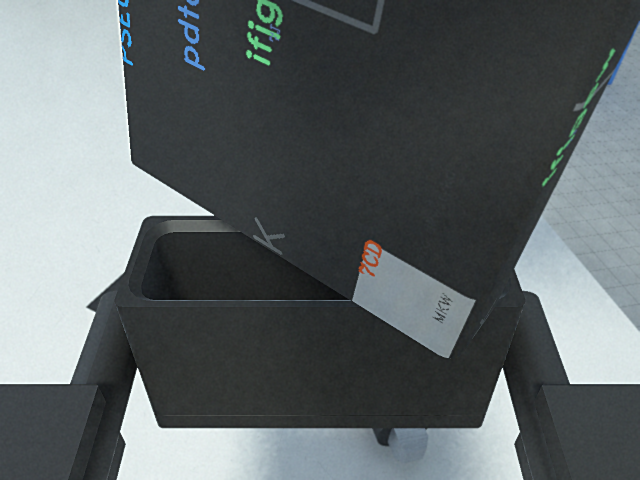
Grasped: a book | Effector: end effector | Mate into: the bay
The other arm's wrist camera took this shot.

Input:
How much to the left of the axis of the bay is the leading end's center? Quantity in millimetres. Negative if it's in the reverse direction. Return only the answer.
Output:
+3.7
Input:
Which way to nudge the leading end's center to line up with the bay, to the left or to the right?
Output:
Right
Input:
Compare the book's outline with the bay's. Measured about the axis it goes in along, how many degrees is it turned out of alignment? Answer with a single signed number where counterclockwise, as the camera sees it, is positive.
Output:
-36 degrees
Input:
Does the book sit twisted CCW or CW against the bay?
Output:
It sits twisted 36° CW.
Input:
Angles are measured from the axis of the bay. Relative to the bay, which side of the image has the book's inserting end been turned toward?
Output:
Left
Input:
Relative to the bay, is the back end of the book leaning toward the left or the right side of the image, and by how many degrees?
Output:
Toward the right side, 8 degrees
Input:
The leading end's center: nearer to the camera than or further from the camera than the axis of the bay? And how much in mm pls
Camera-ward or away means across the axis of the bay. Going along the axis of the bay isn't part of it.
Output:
Nearer, 9.7 mm
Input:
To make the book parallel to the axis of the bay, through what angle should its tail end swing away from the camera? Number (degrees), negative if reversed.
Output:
0
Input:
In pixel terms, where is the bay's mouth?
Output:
[320, 257]
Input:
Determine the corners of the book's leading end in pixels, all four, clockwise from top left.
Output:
[127, 161], [193, 130], [497, 300], [453, 364]
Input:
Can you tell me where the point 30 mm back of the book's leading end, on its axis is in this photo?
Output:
[325, 64]
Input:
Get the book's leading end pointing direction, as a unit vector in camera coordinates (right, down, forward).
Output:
[-0.14, 0.75, 0.65]
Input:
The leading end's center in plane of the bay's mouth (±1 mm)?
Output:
No
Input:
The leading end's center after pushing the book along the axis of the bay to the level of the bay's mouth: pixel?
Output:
[302, 291]
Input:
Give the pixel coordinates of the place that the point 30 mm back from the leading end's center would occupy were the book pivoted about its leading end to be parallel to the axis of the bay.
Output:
[295, 63]
